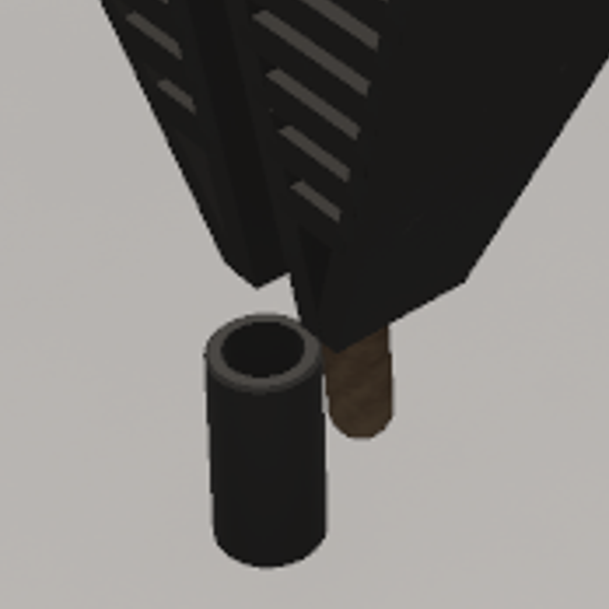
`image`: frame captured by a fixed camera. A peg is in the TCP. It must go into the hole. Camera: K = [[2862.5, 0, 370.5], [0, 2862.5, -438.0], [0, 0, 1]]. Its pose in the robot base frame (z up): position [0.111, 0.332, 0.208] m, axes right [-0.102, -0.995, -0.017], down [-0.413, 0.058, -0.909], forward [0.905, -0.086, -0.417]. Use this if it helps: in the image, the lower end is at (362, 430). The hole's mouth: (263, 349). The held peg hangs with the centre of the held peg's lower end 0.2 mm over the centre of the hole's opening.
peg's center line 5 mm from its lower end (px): (359, 384)
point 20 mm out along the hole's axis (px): (255, 165)
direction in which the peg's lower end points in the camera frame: [0.06, 0.90, 0.42]
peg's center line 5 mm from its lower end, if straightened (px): (361, 384)
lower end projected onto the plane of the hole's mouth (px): (362, 431)
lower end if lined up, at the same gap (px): (263, 347)
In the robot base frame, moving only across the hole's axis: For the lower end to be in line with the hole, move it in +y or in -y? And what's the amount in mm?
+y, 7.8 mm
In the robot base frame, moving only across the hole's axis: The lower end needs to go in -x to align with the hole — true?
no
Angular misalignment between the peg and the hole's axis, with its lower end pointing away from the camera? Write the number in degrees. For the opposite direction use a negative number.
0
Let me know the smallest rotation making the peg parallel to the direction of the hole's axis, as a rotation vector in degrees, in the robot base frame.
[2, 0, 0]
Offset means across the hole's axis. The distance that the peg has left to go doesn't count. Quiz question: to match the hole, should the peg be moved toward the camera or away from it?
Away from it
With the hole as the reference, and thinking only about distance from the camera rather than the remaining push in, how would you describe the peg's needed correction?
Further from the camera
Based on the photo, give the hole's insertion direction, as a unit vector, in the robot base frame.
[0.00, 0.00, -1.00]
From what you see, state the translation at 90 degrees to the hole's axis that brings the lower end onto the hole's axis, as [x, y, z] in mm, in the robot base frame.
[11.7, 7.8, 0.0]
